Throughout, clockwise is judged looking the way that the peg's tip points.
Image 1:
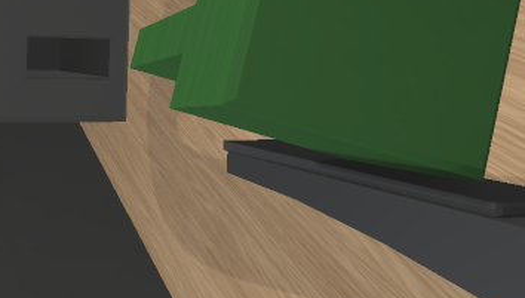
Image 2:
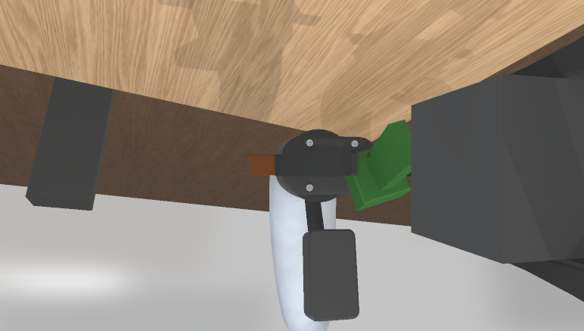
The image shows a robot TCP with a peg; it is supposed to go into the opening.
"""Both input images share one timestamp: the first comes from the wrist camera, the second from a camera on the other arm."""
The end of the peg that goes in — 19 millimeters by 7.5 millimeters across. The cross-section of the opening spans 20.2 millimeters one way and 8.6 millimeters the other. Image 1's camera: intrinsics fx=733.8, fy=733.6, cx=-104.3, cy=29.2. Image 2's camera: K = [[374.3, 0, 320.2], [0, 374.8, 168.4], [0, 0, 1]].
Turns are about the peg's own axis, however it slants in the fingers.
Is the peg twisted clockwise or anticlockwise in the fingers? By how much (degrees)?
Clockwise, 15°
